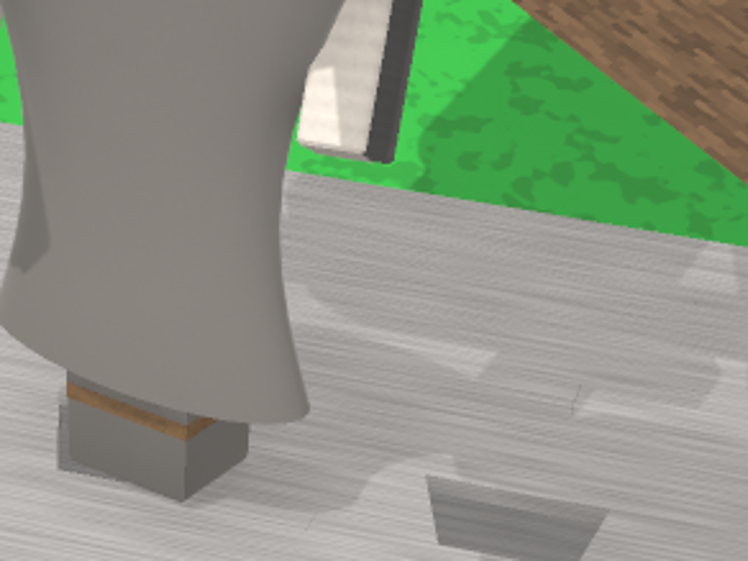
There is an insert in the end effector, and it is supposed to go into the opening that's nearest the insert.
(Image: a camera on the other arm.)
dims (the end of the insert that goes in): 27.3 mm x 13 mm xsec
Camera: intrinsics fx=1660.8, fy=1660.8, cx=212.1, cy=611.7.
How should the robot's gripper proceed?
Swing the insert's back end 2 degrees nearer to the camera, pivoting on its tip. Roll it 13 degrees anticlockwise, as seen from its back end. Move the insert 2.1 mm to the left and 2.3 mm further from the camera. Then slide it straight in.
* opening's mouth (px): [132, 451]
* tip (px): [147, 457]
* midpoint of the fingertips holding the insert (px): [134, 120]
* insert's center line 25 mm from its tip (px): [148, 325]
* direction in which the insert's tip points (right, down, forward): [-0.04, 0.67, 0.75]
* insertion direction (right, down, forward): [-0.02, 0.63, 0.77]
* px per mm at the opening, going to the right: 6.6
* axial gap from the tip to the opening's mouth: 1.0 mm
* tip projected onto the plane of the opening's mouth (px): [147, 461]
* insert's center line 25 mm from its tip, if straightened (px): [145, 330]
